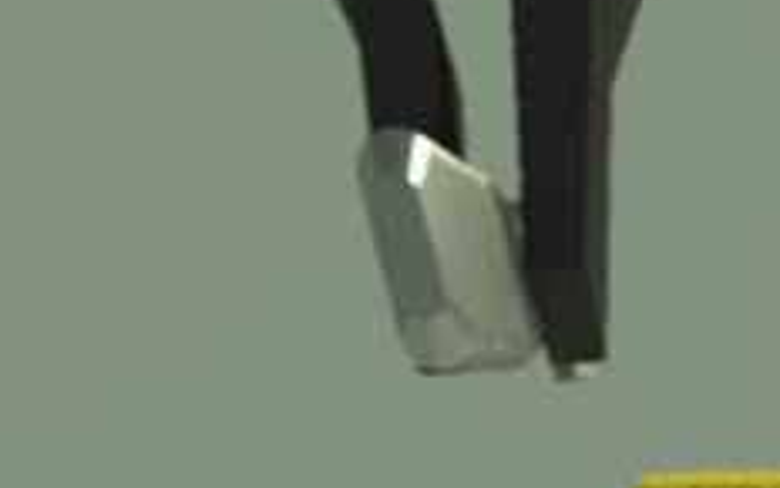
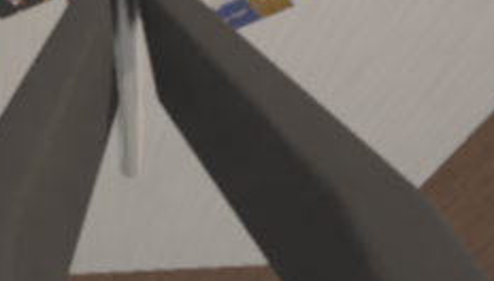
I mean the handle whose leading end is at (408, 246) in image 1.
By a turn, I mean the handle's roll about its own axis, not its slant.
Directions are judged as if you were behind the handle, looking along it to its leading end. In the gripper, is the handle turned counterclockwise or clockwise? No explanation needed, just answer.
clockwise
